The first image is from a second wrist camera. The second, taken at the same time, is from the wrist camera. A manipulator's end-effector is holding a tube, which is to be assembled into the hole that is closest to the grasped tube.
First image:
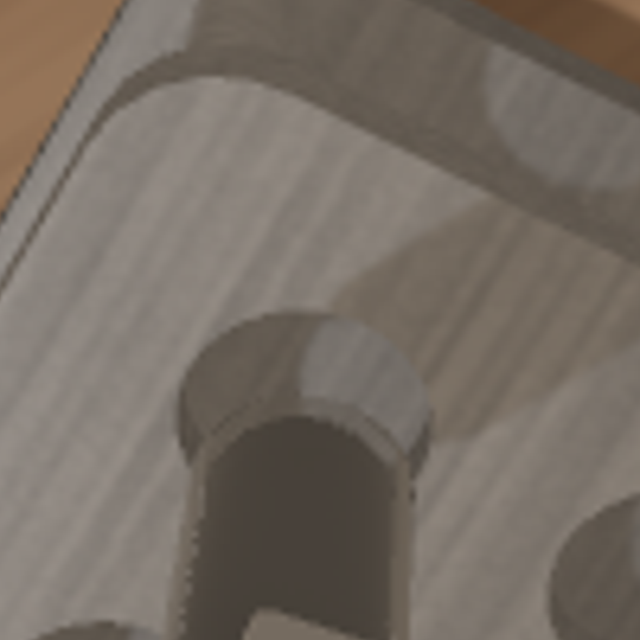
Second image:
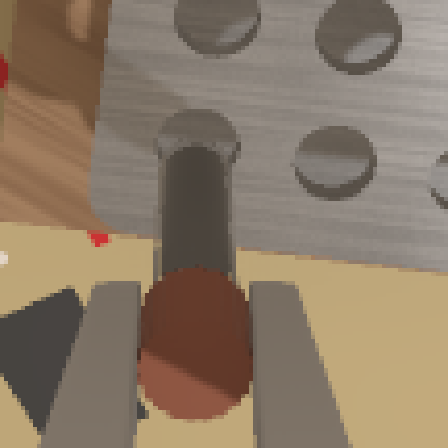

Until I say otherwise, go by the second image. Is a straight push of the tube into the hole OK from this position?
Yes. It's lined up and straight, so guide it straight in.
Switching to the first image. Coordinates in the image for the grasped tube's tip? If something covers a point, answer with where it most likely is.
(302, 482)
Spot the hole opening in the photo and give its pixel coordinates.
(303, 423)
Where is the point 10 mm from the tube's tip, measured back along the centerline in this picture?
(291, 588)
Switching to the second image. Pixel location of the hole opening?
(197, 146)
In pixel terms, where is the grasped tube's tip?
(195, 167)
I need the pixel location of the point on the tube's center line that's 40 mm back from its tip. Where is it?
(195, 338)
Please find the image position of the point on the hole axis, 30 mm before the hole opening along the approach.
(198, 259)
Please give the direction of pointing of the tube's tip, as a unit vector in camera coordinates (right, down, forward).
[0.00, -0.31, 0.95]
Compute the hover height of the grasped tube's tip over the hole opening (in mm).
7 mm
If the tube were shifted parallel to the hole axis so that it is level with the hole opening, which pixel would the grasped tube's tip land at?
(195, 145)
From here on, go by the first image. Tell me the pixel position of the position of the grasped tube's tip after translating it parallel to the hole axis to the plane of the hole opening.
(310, 417)
